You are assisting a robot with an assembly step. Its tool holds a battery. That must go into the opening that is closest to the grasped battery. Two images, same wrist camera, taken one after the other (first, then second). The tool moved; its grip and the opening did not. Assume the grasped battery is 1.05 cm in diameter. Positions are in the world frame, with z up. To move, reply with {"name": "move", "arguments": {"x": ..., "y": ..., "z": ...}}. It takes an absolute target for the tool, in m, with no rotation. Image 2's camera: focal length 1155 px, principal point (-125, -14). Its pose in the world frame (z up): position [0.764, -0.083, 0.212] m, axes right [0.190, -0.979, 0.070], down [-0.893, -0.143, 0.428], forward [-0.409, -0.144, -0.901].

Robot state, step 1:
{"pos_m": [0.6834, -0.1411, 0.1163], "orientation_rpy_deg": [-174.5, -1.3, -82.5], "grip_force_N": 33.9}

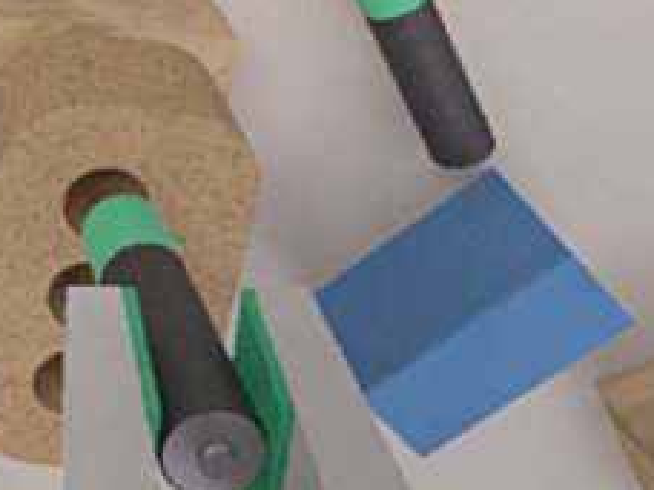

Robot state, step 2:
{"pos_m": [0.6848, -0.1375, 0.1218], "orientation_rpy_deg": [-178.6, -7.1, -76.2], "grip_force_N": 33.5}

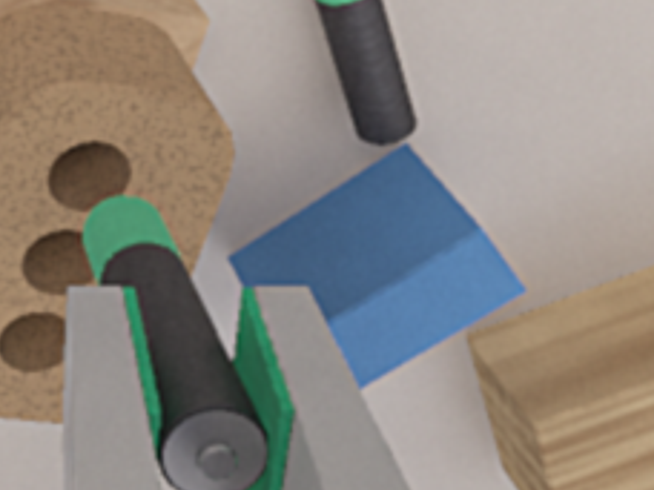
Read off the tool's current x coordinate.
0.6848
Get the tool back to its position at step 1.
{"name": "move", "arguments": {"x": 0.6834, "y": -0.1411, "z": 0.1163}}
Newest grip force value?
33.5 N
